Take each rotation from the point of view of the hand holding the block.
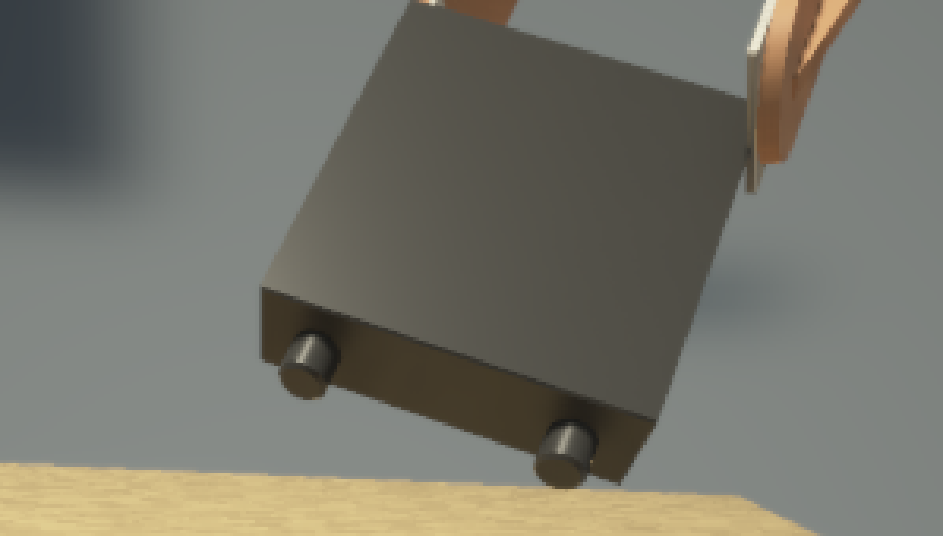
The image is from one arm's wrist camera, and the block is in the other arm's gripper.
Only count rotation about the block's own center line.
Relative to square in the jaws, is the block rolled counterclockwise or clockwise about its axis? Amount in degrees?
25° counterclockwise
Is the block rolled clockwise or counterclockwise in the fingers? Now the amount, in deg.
25° counterclockwise
